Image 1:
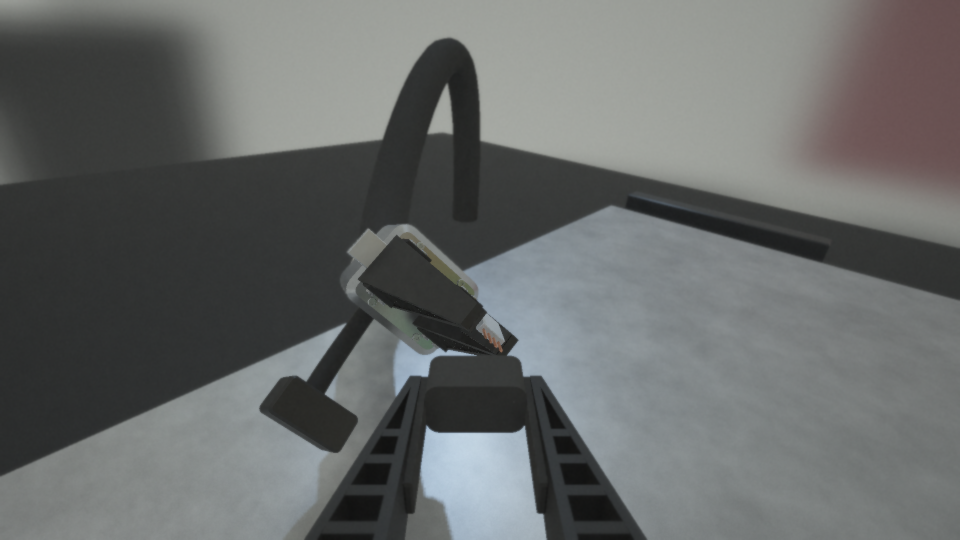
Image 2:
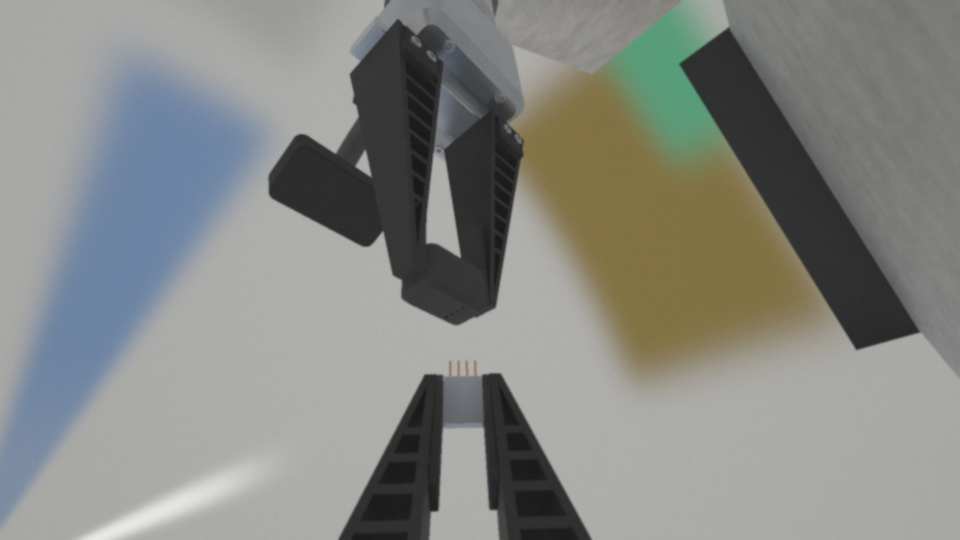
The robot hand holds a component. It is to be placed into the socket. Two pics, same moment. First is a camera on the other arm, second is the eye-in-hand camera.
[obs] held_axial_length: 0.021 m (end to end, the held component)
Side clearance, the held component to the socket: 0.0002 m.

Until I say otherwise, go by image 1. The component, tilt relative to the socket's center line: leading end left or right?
right
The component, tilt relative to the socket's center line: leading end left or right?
right
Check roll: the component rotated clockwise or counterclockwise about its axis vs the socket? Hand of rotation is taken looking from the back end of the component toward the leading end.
clockwise
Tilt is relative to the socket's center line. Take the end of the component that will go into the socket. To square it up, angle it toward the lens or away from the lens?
Away from the lens
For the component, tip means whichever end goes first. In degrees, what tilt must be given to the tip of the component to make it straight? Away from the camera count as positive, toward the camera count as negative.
+3.9°
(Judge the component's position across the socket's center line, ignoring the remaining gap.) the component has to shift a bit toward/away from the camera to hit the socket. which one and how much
toward, 1.3 mm
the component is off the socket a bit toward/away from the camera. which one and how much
away, 1.3 mm
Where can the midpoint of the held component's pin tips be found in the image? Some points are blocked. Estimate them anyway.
(493,344)
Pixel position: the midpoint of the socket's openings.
(490,373)
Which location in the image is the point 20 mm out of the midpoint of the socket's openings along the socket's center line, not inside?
(489,337)
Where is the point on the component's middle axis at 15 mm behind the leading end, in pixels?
(487,324)
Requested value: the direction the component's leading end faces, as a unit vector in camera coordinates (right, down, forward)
[0.12, 0.35, -0.93]
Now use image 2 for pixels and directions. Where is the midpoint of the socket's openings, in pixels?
(454,312)
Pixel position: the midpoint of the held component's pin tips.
(462,361)
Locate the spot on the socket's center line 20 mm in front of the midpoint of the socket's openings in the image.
(456,369)
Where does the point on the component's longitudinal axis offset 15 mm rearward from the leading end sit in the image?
(463,406)
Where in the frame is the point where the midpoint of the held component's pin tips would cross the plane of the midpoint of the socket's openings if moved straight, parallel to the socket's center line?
(460,313)
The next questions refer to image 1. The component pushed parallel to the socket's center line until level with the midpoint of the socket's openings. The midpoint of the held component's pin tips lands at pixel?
(495,376)
